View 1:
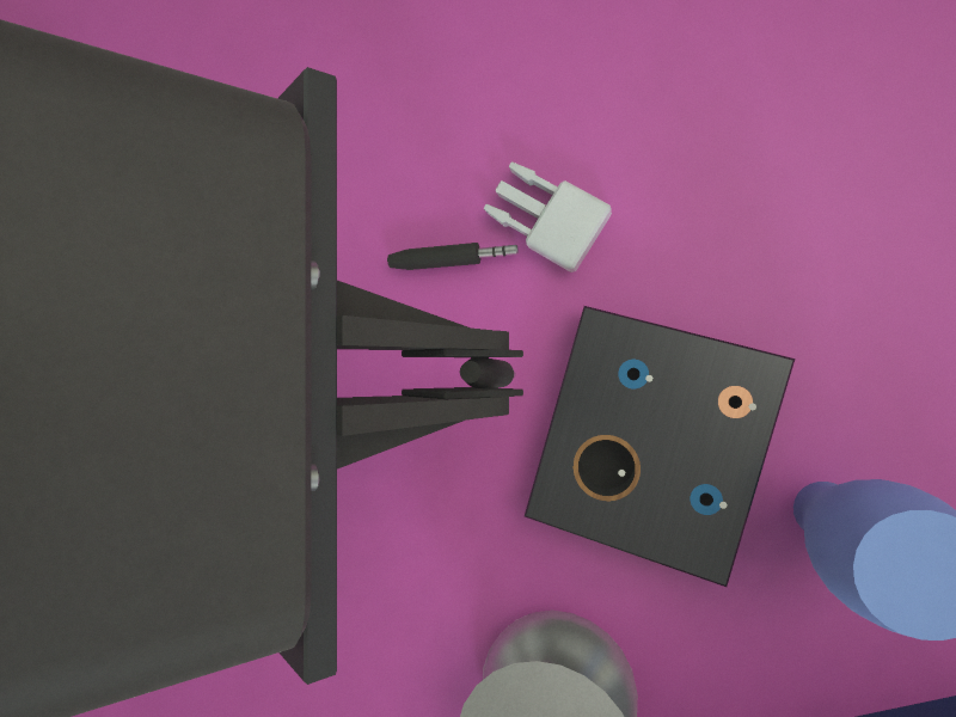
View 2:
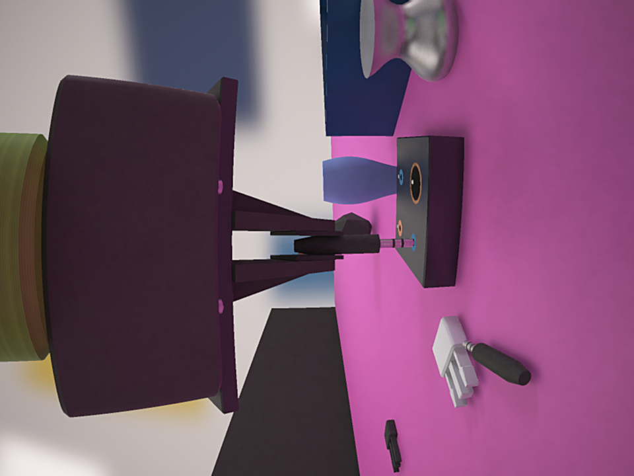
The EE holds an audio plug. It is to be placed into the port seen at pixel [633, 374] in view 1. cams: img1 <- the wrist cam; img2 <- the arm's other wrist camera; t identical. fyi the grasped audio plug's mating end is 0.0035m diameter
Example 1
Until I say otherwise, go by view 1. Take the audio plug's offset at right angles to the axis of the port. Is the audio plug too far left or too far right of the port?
left
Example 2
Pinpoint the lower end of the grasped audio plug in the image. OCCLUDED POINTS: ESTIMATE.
(510, 374)
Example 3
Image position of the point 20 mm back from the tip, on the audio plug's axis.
(496, 373)
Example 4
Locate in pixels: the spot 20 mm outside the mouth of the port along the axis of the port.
(634, 373)
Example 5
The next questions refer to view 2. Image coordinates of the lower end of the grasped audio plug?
(413, 242)
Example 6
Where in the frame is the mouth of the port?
(413, 242)
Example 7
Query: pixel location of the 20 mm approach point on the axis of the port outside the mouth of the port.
(374, 243)
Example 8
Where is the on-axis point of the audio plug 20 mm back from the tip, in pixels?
(363, 244)
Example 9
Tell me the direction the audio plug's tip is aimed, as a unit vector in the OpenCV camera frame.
[1.00, -0.03, 0.00]
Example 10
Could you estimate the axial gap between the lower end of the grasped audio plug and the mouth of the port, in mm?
10
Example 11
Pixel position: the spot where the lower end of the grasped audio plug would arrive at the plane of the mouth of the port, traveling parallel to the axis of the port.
(437, 241)
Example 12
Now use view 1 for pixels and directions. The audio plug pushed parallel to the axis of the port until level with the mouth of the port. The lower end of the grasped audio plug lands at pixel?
(516, 374)
